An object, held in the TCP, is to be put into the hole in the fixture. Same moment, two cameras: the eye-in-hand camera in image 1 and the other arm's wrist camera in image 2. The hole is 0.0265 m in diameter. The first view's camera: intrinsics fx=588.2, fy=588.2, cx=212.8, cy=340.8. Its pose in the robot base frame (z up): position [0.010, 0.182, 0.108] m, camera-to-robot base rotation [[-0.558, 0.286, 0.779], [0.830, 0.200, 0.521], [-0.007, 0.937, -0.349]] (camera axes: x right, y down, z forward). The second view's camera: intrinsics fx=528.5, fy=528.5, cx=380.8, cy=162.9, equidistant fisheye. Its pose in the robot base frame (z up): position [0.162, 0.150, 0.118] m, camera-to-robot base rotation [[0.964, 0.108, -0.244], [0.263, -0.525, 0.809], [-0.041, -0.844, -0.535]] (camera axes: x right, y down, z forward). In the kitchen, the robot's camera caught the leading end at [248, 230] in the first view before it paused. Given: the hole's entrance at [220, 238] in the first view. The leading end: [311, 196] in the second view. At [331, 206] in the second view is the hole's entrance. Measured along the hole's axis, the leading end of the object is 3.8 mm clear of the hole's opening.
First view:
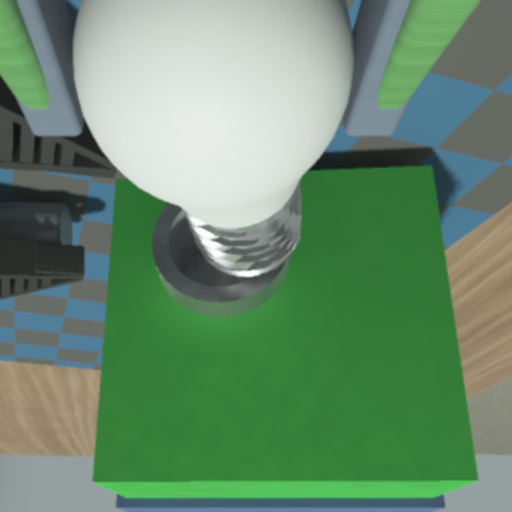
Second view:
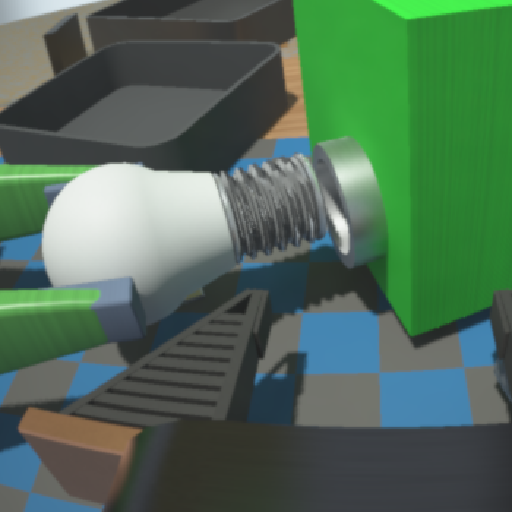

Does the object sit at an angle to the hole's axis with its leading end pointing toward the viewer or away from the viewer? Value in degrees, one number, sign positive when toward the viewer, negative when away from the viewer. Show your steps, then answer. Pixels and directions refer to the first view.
Leading end at [248, 230]
50 mm back along its center line: [216, 86]
If it were straight, that would be at [242, 69]
The difference has a component of 12.7 px toward the viewer
At about 4.78 px/mm, that's 12.7 / 4.78 = 2.7 mm
Its back end leans asin(2.7 / 50) = 3° that way, so its leading end points away from the viewer
Final answer: -3
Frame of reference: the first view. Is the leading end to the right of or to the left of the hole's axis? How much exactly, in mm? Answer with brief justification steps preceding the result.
Leading end at [248, 230], hole at [220, 238]
Gap along the axis ≈ 3.8 mm
Pushed straight in, it lands at [248, 238]
Its miss has a component of 28.0 px to the right
Scale that way ≈ 4.02 px/mm
Offset = 28.0 / 4.02 = 7.0 mm
Final answer: right, 7.0 mm
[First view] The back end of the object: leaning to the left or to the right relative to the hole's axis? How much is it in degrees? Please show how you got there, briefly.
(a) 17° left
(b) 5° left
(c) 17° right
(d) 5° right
Leading end at [248, 230]
50 mm back along its center line: [216, 86]
If it were straight, that would be at [242, 69]
The difference has a component of 26.4 px to the left
At about 6.16 px/mm, that's 26.4 / 6.16 = 4.3 mm
Its back end leans asin(4.3 / 50) = 5° that way, so its leading end points to the right
Final answer: b
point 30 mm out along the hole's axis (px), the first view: [211, 162]
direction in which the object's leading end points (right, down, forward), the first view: [0.16, 0.29, 0.94]
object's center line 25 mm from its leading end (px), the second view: [224, 219]
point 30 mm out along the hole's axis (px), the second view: [224, 236]
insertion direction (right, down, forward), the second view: [0.92, -0.24, 0.31]
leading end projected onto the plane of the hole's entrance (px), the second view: [324, 192]
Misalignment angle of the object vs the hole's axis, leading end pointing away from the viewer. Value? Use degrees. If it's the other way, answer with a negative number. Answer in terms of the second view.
6
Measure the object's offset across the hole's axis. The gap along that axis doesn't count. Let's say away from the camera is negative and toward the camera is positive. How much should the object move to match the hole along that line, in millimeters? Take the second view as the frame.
+5.5 mm
